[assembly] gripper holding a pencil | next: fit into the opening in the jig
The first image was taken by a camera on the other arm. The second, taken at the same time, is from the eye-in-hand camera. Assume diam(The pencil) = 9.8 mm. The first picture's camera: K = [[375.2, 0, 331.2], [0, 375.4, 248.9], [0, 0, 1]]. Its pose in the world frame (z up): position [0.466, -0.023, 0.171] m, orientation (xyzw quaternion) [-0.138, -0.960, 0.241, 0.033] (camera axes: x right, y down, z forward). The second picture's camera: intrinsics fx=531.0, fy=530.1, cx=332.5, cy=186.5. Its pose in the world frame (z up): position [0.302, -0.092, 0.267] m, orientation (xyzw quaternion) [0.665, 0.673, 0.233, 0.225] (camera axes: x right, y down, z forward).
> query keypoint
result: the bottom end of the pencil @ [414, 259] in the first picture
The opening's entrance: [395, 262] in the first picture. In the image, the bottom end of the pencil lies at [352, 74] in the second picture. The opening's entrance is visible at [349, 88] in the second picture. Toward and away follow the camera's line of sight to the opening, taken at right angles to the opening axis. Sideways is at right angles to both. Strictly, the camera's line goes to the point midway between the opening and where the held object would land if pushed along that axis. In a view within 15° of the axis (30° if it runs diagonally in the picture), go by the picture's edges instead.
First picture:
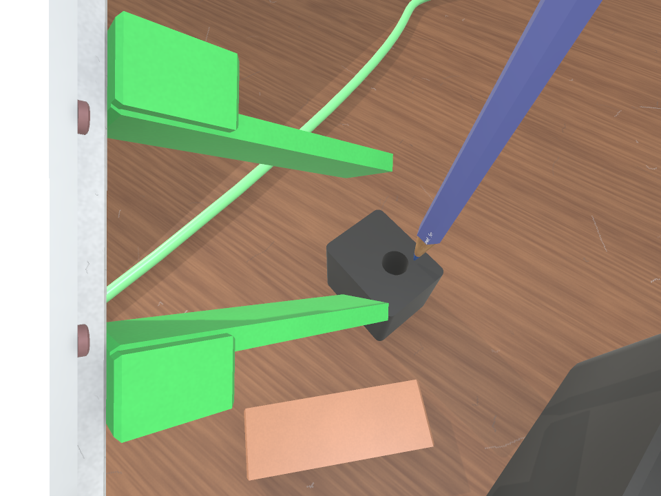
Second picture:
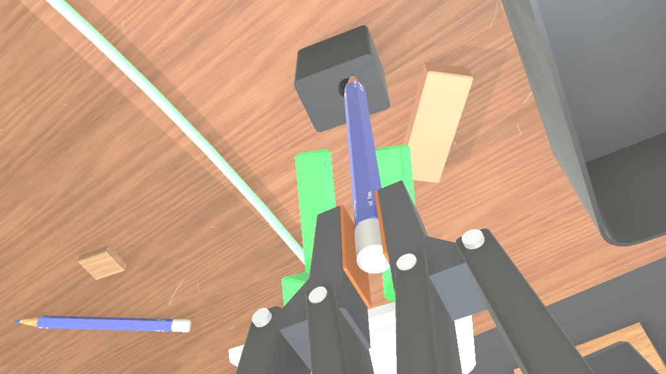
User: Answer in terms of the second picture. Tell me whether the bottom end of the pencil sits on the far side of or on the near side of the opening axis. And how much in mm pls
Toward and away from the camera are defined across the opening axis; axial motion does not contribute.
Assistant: near side, 7.6 mm
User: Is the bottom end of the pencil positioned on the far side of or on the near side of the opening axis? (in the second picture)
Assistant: near side
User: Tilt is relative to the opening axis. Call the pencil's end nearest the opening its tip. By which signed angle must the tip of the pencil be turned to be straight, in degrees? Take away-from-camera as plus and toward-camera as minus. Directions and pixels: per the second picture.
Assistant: -5°
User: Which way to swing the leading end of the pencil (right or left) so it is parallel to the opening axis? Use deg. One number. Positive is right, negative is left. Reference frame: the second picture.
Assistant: 1
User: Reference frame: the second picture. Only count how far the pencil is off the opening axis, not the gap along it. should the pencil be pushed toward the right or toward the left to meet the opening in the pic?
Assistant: toward the left
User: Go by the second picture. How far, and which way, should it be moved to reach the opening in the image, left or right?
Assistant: 2.1 mm left
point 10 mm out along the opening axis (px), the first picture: [398, 251]
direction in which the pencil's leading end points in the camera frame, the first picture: [-0.09, 0.49, 0.87]
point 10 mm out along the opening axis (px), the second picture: [349, 97]
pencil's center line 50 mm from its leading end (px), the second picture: [357, 119]
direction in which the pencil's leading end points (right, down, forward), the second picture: [-0.01, -0.54, 0.84]
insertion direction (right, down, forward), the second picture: [-0.01, -0.61, 0.79]
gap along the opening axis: 1.3 mm
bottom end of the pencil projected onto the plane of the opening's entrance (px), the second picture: [352, 73]
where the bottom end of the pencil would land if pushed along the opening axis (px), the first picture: [413, 260]
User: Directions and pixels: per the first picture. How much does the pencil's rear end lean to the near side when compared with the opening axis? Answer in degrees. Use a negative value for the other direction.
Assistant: -3
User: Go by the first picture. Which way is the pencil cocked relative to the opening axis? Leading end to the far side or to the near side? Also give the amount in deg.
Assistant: near side, 3°
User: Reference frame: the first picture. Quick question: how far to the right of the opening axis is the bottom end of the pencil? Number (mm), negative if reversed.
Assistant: 6.8
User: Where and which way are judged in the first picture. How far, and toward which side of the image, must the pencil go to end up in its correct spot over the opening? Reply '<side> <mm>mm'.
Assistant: left 6.8mm
